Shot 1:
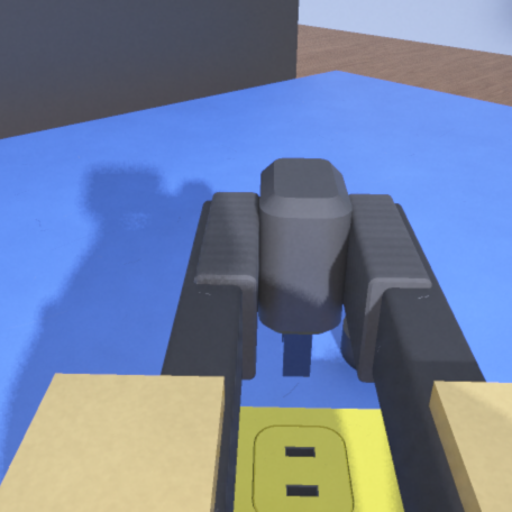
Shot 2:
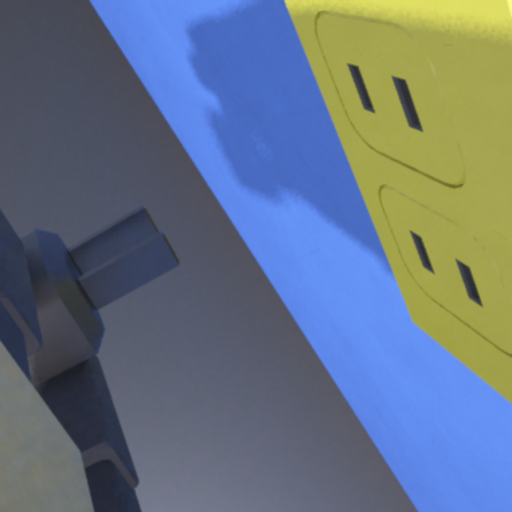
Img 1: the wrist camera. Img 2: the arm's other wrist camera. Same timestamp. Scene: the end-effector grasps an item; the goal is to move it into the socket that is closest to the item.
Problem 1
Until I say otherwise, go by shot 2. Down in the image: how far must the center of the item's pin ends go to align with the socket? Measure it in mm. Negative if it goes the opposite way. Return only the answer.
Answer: -2
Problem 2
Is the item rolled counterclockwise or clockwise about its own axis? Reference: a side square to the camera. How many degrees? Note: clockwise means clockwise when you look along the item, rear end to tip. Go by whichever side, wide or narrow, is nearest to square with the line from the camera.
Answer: clockwise, 26°
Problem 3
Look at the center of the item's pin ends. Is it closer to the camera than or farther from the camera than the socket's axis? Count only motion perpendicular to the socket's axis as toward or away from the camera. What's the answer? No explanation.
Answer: farther
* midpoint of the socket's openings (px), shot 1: [301, 470]
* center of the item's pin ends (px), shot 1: [295, 358]
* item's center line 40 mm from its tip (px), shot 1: [302, 207]
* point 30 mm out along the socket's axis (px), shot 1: [306, 385]
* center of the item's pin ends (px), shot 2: [161, 233]
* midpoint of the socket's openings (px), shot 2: [383, 95]
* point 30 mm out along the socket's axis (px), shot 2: [193, 203]
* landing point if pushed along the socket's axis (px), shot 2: [380, 109]
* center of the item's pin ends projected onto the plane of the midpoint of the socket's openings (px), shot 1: [289, 462]
